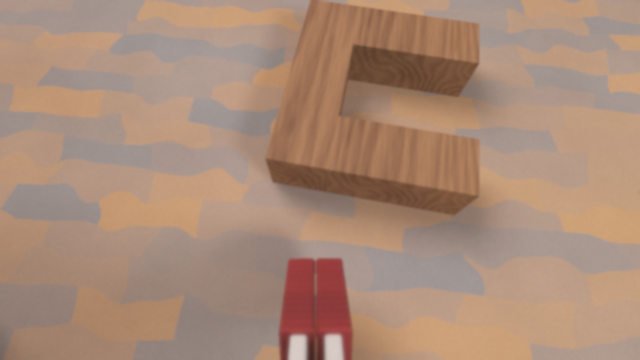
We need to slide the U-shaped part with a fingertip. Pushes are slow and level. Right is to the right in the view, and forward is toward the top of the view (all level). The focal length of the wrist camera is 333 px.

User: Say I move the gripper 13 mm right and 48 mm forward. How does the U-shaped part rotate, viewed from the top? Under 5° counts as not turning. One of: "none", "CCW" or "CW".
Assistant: none

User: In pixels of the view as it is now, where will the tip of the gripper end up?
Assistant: (353, 150)

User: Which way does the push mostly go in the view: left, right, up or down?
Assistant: up

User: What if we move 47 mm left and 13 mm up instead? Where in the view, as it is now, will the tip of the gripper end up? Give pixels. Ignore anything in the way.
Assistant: (140, 283)

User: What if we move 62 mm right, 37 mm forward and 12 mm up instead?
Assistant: (510, 165)

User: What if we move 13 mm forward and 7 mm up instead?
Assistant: (315, 240)

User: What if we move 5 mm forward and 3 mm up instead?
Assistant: (315, 269)
